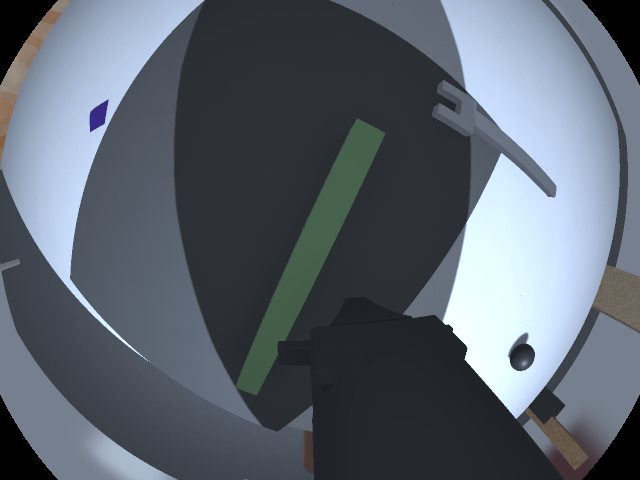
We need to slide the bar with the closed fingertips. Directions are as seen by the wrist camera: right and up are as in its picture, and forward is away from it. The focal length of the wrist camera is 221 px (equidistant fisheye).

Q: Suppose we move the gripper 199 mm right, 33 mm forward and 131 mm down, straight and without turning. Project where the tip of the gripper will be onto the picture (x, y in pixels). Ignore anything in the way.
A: (495, 379)

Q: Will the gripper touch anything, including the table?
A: No

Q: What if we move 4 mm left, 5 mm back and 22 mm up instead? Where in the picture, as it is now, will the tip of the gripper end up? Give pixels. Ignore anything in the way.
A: (350, 276)
